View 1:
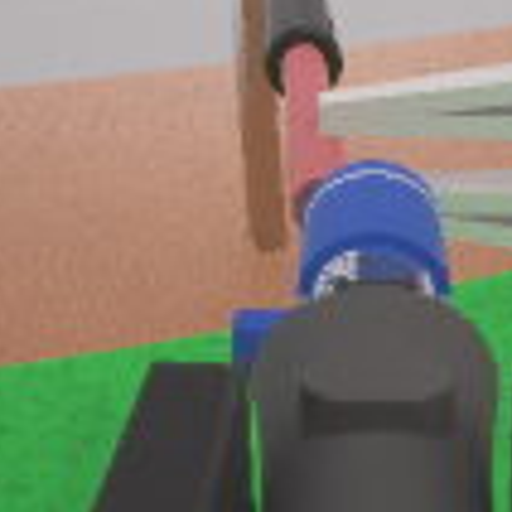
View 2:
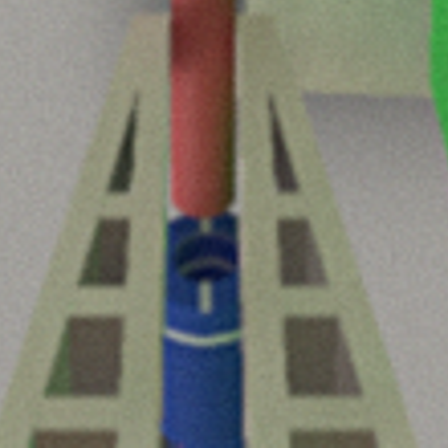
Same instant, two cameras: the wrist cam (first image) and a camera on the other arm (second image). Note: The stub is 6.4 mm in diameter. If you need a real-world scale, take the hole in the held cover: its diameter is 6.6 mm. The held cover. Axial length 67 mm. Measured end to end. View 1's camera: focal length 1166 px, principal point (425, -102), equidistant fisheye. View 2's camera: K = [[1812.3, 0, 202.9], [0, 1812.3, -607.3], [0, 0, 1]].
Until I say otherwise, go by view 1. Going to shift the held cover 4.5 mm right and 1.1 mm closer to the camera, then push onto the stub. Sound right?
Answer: No. That move goes the wrong way. Tilt the held cover's rear end 5° right and 2° closer to the camera, pivoting on its leading end. Shift the held cover 4.5 mm left and 1.1 mm closer to the camera. Then guide it straight on.
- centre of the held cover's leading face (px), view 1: (372, 221)
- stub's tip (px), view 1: (323, 207)
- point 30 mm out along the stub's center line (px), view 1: (343, 344)
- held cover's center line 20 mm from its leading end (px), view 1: (374, 320)
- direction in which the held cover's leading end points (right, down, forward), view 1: [-0.05, -0.15, 0.99]
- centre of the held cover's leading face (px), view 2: (206, 257)
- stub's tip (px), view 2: (203, 196)
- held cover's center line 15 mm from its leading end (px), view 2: (215, 382)
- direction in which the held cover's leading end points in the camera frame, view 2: [-0.06, -0.96, -0.29]
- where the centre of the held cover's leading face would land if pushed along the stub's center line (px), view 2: (206, 227)
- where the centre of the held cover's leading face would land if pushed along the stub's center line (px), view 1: (369, 209)
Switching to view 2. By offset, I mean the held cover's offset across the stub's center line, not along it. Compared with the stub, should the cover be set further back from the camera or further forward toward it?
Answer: Further back
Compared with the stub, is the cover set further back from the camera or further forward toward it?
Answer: Further forward
